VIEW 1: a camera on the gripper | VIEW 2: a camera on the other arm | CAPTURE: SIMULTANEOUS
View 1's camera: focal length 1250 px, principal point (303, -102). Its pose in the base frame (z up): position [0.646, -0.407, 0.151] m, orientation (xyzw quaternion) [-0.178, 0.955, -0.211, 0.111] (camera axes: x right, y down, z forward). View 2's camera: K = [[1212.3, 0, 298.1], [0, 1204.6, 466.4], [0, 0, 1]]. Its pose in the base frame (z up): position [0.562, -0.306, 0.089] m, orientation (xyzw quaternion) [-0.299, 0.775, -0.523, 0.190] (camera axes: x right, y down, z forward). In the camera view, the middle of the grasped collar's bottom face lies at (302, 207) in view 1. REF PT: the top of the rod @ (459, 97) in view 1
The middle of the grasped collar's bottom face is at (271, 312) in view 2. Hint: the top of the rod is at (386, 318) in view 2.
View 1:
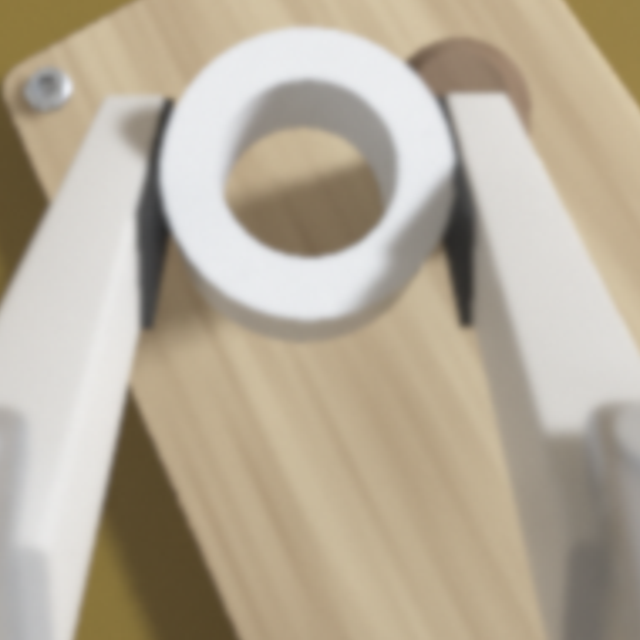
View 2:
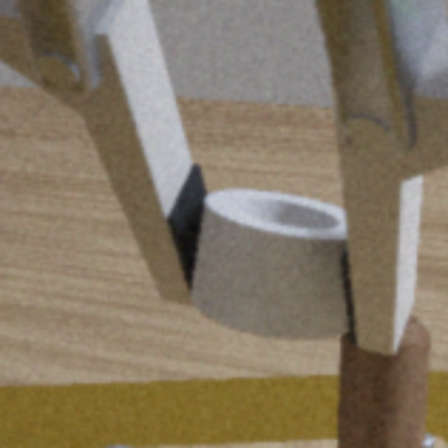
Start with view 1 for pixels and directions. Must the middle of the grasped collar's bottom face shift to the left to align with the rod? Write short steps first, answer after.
Bottom at (302, 207), rod at (459, 97)
Gap along the axis ≈ 1.9 mm
Pushed straight on, it lands at (305, 212)
Its miss has a component of 180.2 px to the left
Scale that way ≈ 11.53 px/mm
Offset = 180.2 / 11.53 = 15.6 mm
Answer: No

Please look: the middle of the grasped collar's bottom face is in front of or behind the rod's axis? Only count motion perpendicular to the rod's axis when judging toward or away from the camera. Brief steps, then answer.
View 1: bottom at (302, 207), rod at (459, 97)
View 2: bottom at (271, 312), rod at (386, 318)
Let g be the gap along the axis, d the offset away from view 1's camera, and s the offset to the right in view 1
s ≈ -15.6 mm
In view 1 it looks -8.3 mm out along the axis: 0.3 g + 0.93 d + 0.22 s = -8.3
In view 2 it looks 0.3 mm out along the axis: 0.97 g + 0.26 d = 0.3
Solving: g = 1.9 mm, d = -5.8 mm
Answer: In front

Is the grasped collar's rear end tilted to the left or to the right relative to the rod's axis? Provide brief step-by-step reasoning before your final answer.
Bottom at (302, 207)
10 mm back along its center line: (306, 177)
If it were straight, that would be at (284, 178)
The difference has a component of 21.3 px to the right
At about 12.96 px/mm, that's 21.3 / 12.96 = 1.6 mm
Its rear end leans asin(1.6 / 10) = 9° that way, so its bottom points to the left
Answer: Right
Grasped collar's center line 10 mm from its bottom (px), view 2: (283, 240)
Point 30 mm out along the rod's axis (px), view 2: (396, 95)
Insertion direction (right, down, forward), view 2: [-0.02, 0.92, 0.38]
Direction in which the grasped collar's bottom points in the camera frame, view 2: [-0.18, 0.89, 0.42]
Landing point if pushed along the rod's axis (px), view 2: (270, 326)
